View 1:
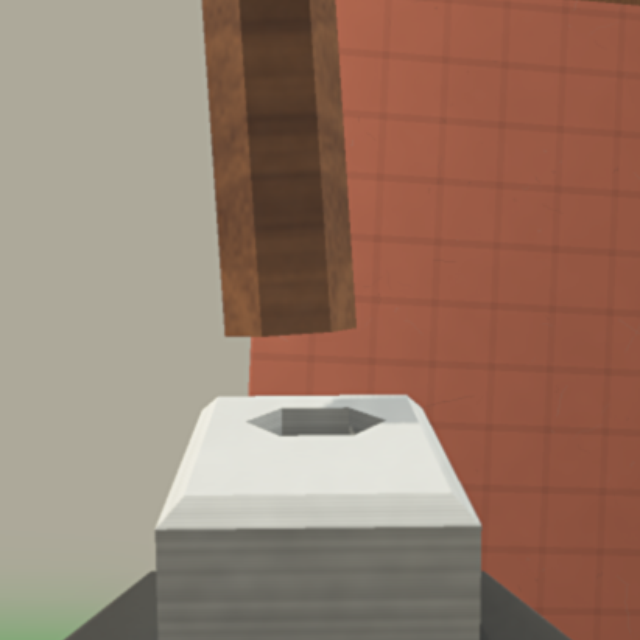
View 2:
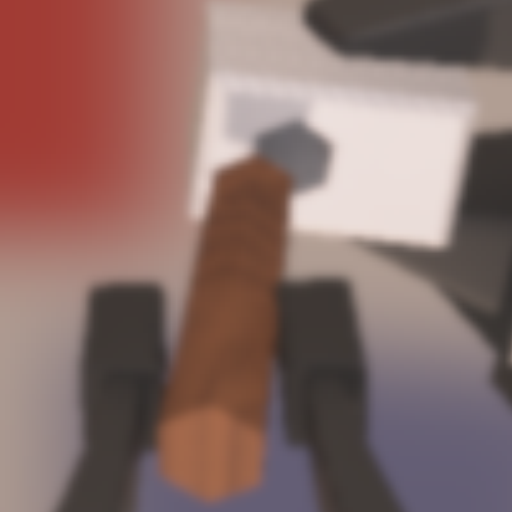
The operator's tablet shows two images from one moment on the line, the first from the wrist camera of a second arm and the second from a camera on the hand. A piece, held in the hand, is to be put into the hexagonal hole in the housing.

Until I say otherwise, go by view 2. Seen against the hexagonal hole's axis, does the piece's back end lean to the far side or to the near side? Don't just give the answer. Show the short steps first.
Tip at (252, 193)
50 mm back along its center line: (211, 444)
If it were straight, that would be at (273, 428)
The difference has a component of 12.5 px to the far side
At about 8.84 px/mm, that's 12.5 / 8.84 = 1.4 mm
Its back end leans asin(1.4 / 50) = 2° that way, so its tip points to the near side
Answer: Far side
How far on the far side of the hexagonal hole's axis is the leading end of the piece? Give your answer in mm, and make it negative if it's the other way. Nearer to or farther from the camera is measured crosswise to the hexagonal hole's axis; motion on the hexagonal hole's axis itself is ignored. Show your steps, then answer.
View 2: tip at (252, 193), hexagonal hole at (291, 160)
View 1: tip at (291, 332), hexagonal hole at (316, 421)
Let g be the gap along the axis, d the offset away from view 2's camera, and s the offset to the right in view 2
s ≈ -5.3 mm
In view 2 it looks 3.4 mm out along the axis: 0.43 g + 0.9 d + 0.03 s = 3.4
In view 1 it looks 7.6 mm out along the axis: 0.97 g - 0.06 d - 0.22 s = 7.6
Solving: g = 6.7 mm, d = 0.8 mm
Answer: 0.8
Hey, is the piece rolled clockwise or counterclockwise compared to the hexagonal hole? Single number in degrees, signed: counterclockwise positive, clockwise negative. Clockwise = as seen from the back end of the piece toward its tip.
6
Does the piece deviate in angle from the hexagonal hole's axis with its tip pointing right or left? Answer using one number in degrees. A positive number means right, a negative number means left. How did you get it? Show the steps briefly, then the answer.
Tip at (252, 193)
50 mm back along its center line: (211, 444)
If it were straight, that would be at (273, 428)
The difference has a component of 63.6 px left
At about 10.49 px/mm, that's 63.6 / 10.49 = 6.1 mm
Its back end leans asin(6.1 / 50) = 7° that way, so its tip points right
Answer: 7
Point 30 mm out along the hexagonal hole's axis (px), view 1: (313, 48)
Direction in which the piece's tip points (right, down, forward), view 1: [0.07, 1.00, 0.04]
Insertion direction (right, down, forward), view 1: [0.01, 0.99, 0.15]
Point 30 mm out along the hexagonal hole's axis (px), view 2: (308, 277)
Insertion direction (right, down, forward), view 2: [0.03, -0.38, 0.93]
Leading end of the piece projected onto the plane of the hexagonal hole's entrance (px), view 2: (250, 169)
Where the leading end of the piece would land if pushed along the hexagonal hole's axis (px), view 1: (291, 408)
